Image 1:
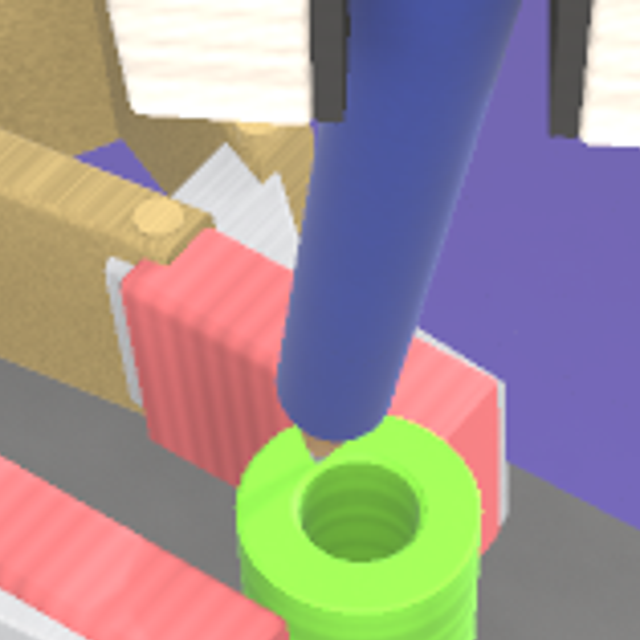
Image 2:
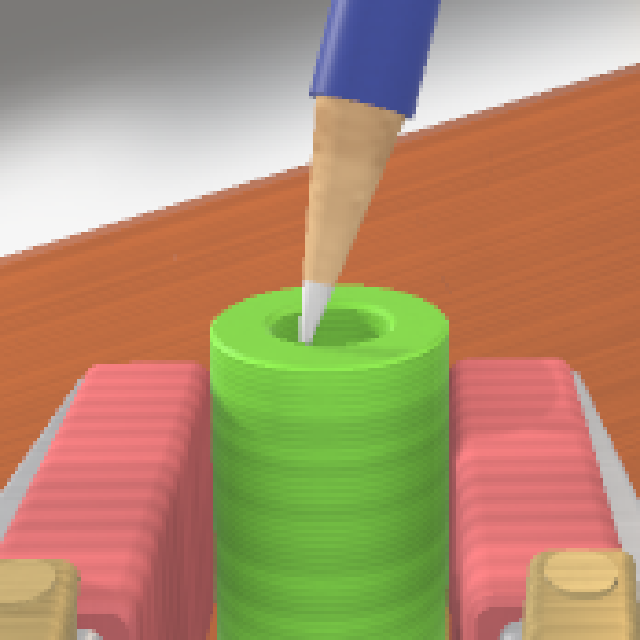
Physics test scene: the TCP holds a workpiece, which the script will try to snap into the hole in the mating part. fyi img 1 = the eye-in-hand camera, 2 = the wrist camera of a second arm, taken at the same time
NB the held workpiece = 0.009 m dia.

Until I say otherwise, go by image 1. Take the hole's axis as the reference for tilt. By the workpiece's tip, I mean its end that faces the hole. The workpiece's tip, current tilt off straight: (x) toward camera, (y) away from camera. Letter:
y
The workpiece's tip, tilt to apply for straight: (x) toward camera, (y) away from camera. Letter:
x
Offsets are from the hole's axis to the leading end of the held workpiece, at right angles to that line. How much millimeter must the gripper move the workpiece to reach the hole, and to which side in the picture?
3 mm to the right
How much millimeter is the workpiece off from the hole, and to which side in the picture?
3 mm to the left
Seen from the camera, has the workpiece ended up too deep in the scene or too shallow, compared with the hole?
Too deep
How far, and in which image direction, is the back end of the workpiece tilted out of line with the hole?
5° to the right
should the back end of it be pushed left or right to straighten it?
left
